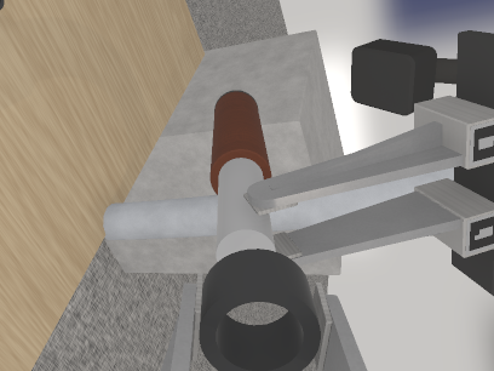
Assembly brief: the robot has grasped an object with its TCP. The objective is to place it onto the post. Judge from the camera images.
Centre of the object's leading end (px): [255, 294]
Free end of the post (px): [246, 255]
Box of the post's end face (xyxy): [216, 229, 276, 280]
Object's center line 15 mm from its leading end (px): [259, 335]
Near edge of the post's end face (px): [243, 229]
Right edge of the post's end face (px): [276, 253]
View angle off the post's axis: 34.7 degrees
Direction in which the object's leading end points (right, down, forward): [0.04, -0.34, 0.94]
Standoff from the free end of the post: 26.1 mm
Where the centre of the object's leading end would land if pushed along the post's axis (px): [250, 240]
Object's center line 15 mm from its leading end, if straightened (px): [259, 335]
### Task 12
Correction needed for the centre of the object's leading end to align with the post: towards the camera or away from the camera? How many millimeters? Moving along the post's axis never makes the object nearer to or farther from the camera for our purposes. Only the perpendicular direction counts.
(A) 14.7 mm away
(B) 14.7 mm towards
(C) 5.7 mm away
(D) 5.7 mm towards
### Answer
C
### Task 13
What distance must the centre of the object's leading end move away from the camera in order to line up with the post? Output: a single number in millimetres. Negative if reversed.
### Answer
+5.7
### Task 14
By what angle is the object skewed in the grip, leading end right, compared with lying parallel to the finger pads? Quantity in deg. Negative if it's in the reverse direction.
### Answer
0.0
